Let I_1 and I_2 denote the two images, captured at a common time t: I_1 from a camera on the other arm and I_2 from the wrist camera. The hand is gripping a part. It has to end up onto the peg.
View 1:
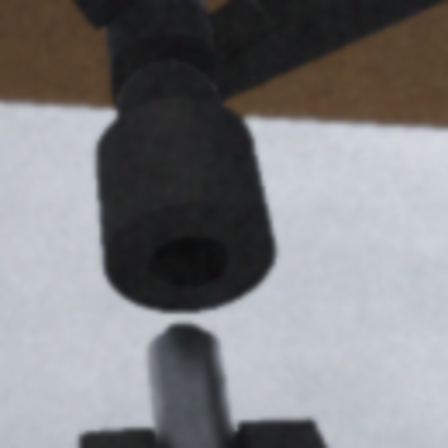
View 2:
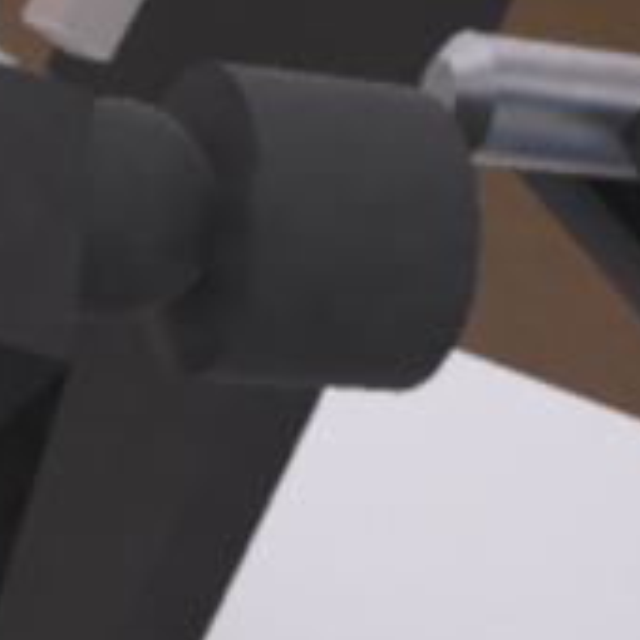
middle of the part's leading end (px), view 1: (190, 262)
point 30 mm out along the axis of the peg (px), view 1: (153, 116)
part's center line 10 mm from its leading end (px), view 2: (258, 223)
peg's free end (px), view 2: (438, 92)
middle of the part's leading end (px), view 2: (404, 237)
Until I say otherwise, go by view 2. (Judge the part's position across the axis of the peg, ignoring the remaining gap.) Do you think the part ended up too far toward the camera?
Yes
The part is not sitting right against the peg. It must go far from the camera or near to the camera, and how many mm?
Far from the camera, by 0.9 mm.
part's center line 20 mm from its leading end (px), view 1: (168, 113)
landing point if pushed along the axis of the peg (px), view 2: (434, 240)
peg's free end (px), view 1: (181, 334)
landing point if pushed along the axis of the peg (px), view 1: (192, 280)
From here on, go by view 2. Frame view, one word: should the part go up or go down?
up
